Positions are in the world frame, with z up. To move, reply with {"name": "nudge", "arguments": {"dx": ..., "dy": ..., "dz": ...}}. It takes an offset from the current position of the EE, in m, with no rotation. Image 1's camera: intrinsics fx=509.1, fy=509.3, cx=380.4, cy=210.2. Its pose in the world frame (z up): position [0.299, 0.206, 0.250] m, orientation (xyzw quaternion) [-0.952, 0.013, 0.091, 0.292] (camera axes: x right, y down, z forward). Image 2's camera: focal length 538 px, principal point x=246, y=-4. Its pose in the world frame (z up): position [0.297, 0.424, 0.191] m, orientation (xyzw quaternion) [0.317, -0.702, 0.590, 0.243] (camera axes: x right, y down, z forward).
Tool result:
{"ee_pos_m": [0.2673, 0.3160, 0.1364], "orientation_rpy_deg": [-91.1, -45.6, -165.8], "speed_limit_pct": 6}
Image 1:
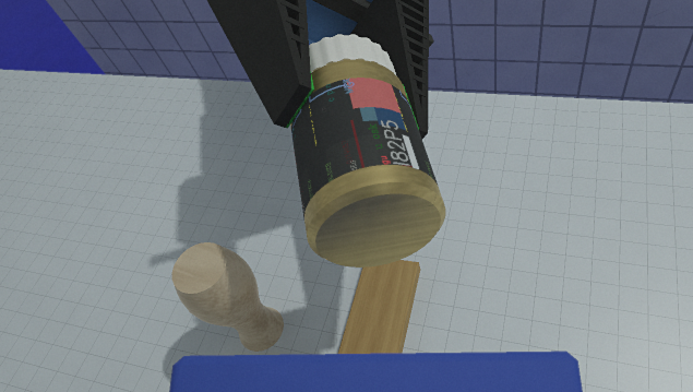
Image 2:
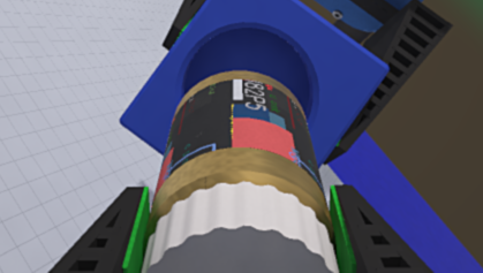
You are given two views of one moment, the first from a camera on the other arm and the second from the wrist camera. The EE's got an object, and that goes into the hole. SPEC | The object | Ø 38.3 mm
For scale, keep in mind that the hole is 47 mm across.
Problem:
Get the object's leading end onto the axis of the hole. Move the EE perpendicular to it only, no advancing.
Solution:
{"name": "nudge", "arguments": {"dx": 0.0023, "dy": -0.0012, "dz": 0.0053}}
